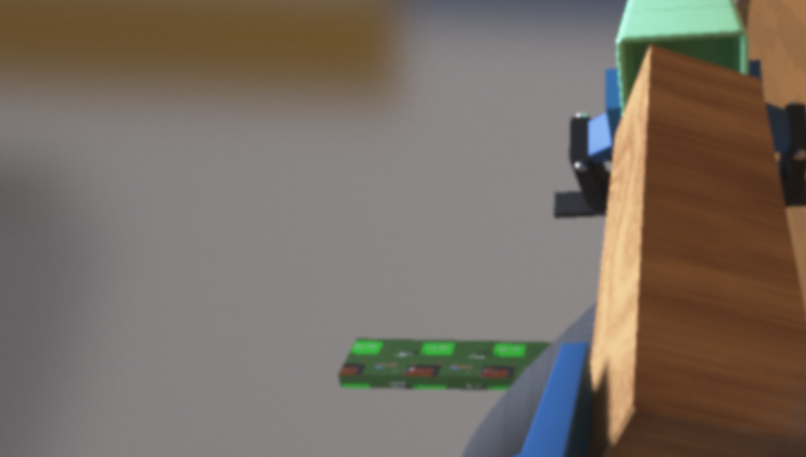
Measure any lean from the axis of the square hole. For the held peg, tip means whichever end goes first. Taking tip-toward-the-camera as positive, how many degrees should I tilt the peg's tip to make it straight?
-13.6 degrees
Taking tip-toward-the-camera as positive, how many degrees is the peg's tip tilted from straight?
13.6 degrees
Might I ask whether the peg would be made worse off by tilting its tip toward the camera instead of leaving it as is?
Yes
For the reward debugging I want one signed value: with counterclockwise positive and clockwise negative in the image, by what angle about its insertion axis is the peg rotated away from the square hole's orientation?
-22.8°
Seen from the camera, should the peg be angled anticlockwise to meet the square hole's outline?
Yes
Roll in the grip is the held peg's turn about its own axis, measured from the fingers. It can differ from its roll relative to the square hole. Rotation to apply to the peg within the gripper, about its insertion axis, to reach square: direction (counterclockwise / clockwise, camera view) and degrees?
counterclockwise, 22.6°
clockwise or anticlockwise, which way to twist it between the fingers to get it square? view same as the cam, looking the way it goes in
anticlockwise
